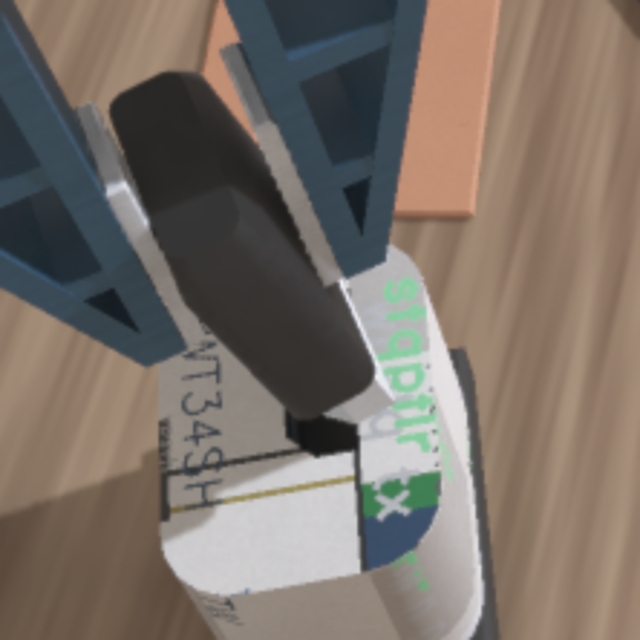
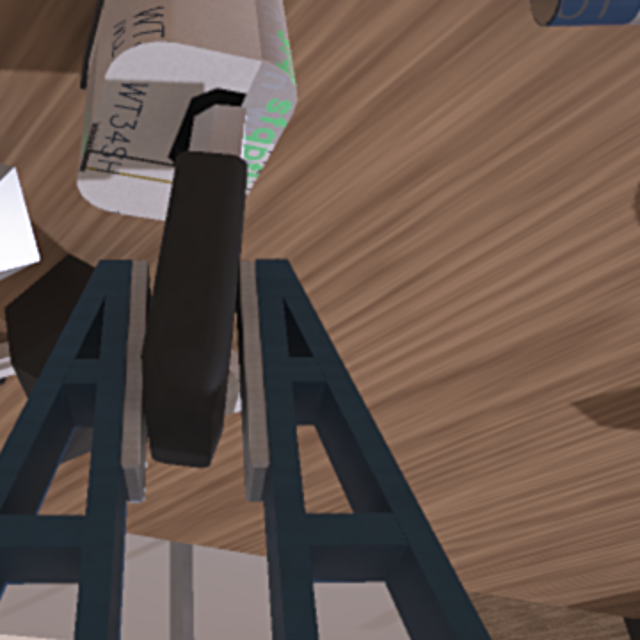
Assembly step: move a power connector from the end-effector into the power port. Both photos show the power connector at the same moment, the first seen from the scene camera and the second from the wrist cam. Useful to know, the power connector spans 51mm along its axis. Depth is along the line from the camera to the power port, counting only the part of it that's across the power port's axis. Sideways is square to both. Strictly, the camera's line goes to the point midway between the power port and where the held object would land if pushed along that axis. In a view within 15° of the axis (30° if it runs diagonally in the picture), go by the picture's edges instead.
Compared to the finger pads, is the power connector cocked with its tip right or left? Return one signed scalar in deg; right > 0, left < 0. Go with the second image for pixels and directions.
8
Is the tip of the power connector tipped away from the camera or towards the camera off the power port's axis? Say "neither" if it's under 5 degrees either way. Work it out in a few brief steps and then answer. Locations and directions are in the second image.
If it were straight, the power connector would be seen about 48° from end-on
It's seen about 50° from end-on
Its rear end leans 50 - 48 = 2° away from the camera, so its tip points towards the camera
So: neither
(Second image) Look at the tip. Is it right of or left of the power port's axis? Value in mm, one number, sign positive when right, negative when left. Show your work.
Tip at [219, 148], power port at [202, 133]
Gap along the axis ≈ 4.0 mm
Pushed straight in, it lands at [218, 131]
Its miss has a component of 15.5 px right
Scale that way ≈ 5.66 px/mm
Offset = 15.5 / 5.66 = 2.7 mm
So: 2.7
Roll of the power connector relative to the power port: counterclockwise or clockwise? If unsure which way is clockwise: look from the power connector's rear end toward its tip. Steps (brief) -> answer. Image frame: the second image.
Across its tip, its midline runs from [195, 145] to [243, 150]
Matched to the power port, that would run from [196, 141] to [242, 154]
So it's rolled about 17° counterclockwise
So: Counterclockwise
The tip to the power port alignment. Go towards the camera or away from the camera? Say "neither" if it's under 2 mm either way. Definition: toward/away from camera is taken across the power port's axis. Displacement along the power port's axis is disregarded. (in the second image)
neither
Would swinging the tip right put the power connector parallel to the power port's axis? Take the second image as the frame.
No
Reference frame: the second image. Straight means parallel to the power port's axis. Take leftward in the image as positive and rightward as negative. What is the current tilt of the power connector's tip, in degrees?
-9°
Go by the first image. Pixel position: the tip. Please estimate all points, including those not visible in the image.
[332, 346]
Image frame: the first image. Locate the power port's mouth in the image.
[318, 374]
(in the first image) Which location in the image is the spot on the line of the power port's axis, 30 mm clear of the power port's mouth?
[263, 250]
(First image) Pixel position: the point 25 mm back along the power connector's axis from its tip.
[260, 263]
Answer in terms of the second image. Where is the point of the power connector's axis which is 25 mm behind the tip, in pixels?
[202, 272]
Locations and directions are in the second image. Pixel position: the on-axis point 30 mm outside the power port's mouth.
[208, 277]
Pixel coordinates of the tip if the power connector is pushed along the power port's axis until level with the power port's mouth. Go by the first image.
[339, 362]
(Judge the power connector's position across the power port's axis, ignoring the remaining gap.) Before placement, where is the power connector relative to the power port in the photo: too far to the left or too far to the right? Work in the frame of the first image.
It's too far to the right.
